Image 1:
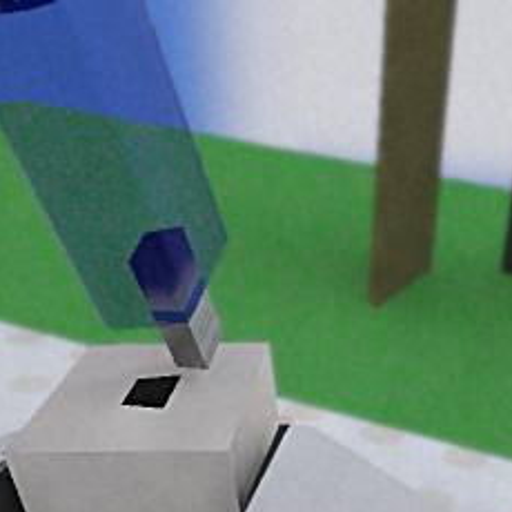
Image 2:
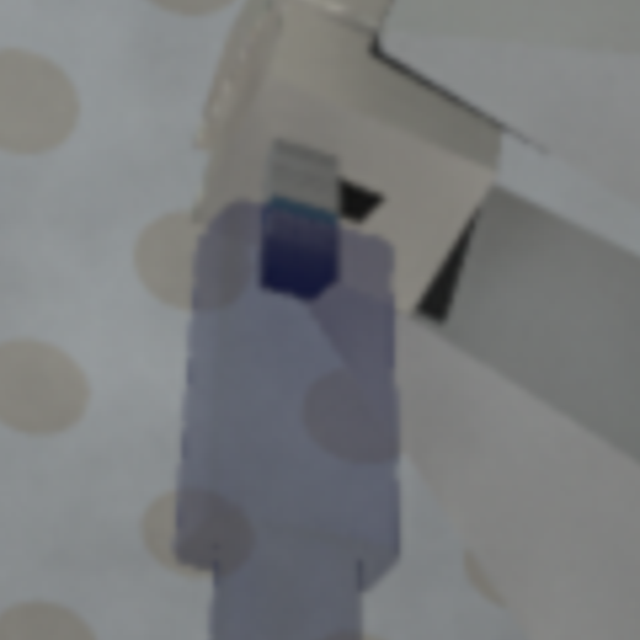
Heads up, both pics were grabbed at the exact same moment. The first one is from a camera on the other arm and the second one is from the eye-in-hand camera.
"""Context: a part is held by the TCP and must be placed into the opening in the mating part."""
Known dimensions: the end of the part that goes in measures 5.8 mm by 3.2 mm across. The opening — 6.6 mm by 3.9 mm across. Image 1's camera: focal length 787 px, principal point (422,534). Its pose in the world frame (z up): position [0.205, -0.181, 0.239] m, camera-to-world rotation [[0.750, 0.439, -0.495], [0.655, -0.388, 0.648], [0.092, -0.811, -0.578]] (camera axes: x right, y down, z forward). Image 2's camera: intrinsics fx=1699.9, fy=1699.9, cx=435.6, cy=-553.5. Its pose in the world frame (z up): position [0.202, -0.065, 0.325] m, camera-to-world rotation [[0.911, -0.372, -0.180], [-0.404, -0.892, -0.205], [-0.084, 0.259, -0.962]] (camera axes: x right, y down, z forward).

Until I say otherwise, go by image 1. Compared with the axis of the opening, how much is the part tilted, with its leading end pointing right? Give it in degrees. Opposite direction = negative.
+11

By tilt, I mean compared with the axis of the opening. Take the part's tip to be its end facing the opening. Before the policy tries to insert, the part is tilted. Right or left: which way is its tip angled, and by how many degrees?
Right, 11 degrees

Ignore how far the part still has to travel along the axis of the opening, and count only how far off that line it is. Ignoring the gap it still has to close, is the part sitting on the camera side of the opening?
No

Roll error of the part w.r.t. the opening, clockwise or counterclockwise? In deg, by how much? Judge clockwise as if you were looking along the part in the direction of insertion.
Clockwise, 6 degrees

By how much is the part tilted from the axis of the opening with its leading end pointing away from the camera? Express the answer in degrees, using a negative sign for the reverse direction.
+10

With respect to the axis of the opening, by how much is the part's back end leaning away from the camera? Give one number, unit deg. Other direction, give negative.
-10
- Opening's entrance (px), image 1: (151,391)
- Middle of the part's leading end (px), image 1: (200,351)
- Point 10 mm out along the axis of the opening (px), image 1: (124,279)
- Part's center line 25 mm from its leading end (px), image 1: (73,56)
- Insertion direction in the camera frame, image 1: [0.01, 0.80, 0.60]
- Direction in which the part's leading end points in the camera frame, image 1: [0.14, 0.64, 0.76]
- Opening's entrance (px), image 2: (341,197)
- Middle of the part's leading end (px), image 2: (296,157)
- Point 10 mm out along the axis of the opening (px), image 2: (321,296)
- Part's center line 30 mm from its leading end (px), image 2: (287,561)
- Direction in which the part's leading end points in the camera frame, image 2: [-0.05, -0.54, 0.84]
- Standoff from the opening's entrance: 1 mm
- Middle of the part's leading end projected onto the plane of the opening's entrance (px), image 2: (299,144)
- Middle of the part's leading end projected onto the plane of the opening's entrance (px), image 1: (202,365)

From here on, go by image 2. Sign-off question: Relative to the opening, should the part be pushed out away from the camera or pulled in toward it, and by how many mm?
Out away from the camera, 5 mm

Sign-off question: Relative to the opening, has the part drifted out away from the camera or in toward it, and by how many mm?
In toward the camera, 5 mm

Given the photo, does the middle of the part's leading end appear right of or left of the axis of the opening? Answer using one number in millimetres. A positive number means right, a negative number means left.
-4
